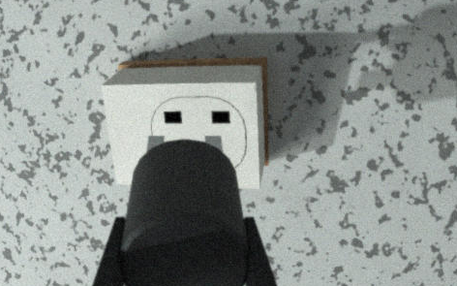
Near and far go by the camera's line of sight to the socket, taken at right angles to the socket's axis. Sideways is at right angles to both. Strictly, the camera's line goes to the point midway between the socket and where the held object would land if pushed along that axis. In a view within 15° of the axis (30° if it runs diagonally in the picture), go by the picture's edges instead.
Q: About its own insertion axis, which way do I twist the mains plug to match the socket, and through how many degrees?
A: Counterclockwise, through 6 degrees.
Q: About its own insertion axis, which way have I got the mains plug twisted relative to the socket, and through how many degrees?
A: Clockwise, through 6 degrees.
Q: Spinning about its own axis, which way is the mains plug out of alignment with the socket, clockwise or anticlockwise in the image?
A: It's out clockwise.
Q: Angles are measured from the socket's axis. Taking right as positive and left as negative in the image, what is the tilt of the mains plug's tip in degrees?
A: -14°
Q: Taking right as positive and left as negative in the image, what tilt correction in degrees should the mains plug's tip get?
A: 14°
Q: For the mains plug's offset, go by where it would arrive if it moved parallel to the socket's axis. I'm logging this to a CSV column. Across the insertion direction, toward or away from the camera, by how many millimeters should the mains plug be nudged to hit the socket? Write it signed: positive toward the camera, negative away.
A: -2.4
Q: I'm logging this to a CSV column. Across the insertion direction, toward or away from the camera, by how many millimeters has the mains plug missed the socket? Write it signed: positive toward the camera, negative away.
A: 2.4
